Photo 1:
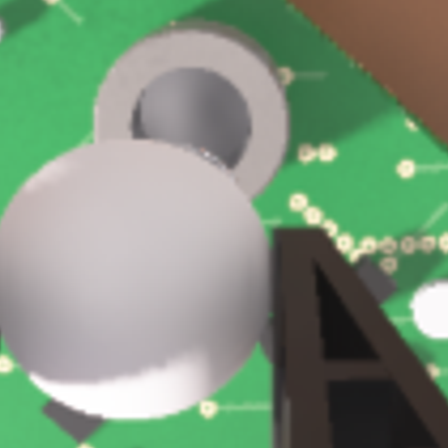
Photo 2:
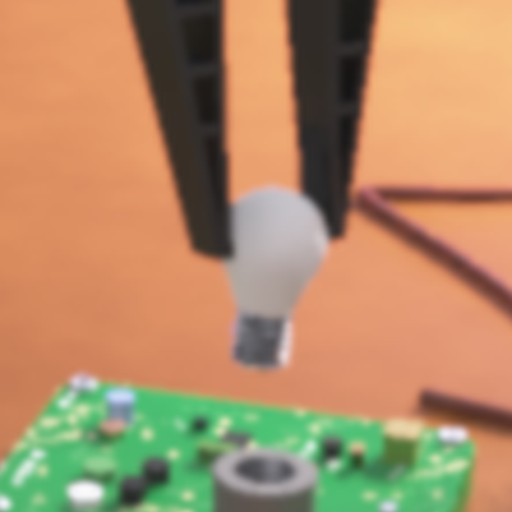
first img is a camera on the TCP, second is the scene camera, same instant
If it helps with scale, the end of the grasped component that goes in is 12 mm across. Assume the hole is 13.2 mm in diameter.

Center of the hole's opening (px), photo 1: (191, 126)
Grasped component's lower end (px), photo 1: (181, 204)
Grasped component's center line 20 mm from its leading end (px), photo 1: (143, 259)
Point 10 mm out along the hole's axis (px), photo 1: (186, 140)
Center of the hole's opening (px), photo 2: (265, 470)
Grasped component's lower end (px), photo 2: (258, 361)
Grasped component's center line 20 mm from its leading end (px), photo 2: (268, 268)
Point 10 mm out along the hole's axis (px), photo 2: (266, 426)
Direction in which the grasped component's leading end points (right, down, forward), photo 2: [-0.07, 0.96, 0.27]
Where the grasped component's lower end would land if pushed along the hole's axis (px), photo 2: (254, 462)
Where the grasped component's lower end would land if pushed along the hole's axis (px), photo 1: (193, 162)
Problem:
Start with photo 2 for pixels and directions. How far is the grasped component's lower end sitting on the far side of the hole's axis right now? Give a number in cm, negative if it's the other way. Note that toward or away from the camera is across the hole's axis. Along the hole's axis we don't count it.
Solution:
0.34
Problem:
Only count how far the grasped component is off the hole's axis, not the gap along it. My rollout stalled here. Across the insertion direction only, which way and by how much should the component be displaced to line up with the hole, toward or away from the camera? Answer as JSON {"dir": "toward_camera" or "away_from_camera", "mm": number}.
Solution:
{"dir": "toward_camera", "mm": 3.4}
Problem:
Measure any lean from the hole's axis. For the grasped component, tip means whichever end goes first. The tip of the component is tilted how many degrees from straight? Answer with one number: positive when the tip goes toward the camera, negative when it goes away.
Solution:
+4°
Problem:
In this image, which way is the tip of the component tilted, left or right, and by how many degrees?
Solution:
Left, 4 degrees
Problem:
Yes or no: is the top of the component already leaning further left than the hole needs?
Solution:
no
